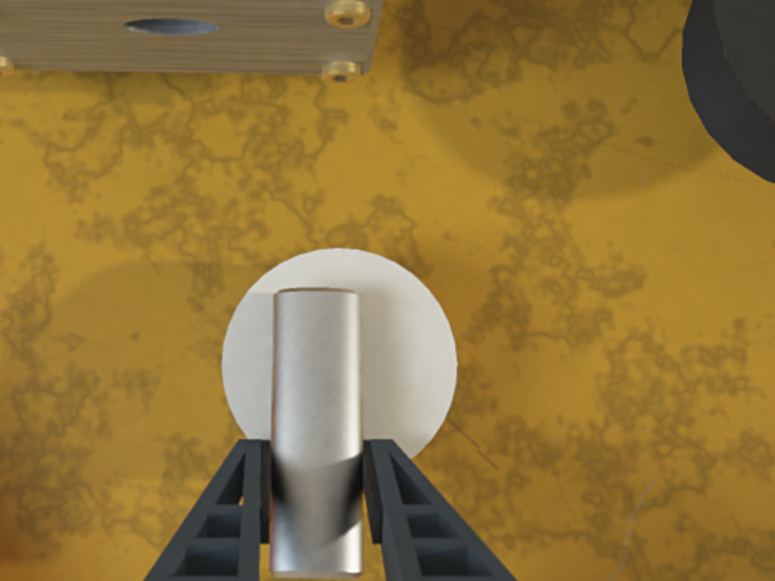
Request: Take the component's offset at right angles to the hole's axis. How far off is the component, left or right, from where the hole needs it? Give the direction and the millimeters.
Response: 25.7 mm right
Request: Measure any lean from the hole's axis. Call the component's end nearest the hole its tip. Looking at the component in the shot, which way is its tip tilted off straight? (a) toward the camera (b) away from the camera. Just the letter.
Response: b
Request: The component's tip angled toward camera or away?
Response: away
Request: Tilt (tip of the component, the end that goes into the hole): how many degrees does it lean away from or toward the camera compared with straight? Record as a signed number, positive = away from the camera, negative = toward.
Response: 7°
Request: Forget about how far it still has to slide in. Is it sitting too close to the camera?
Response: No
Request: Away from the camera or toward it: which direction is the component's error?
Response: Away from the camera.
